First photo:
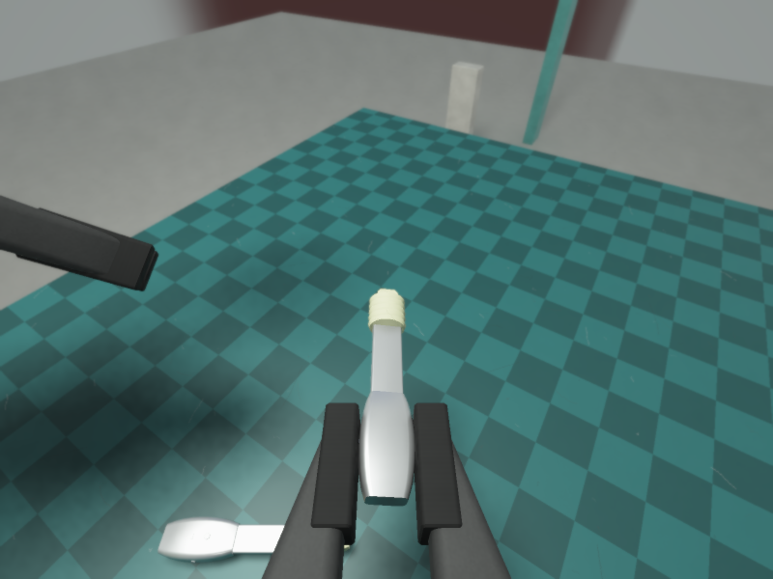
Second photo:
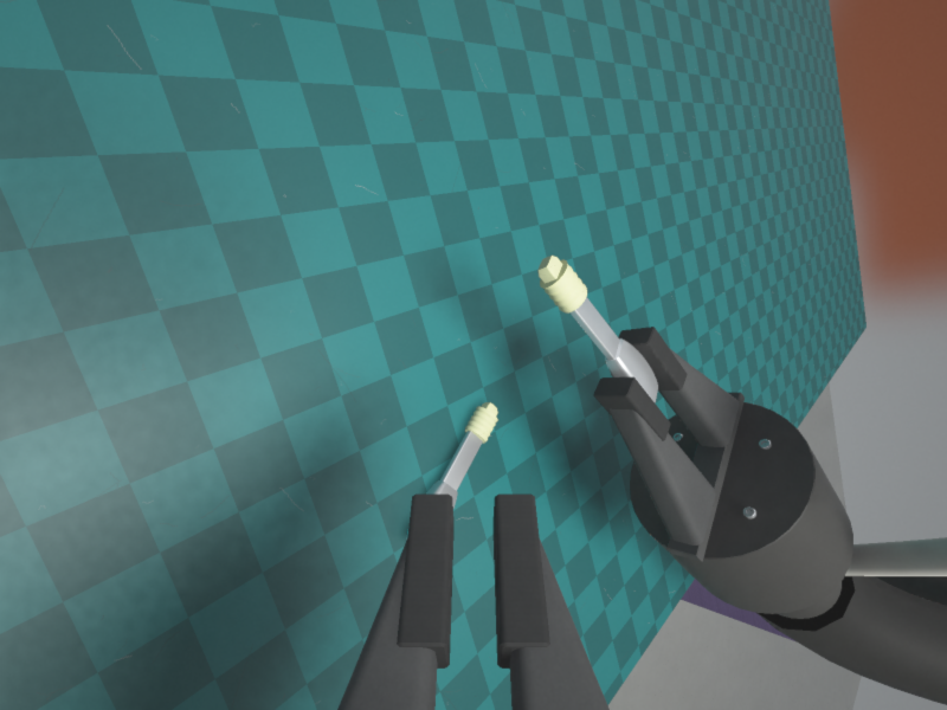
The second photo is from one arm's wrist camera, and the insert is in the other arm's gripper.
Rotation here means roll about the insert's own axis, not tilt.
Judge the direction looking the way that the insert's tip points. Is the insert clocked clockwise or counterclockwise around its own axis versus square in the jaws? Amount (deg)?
8 degrees clockwise

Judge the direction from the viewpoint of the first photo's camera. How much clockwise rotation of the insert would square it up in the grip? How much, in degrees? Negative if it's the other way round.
-8
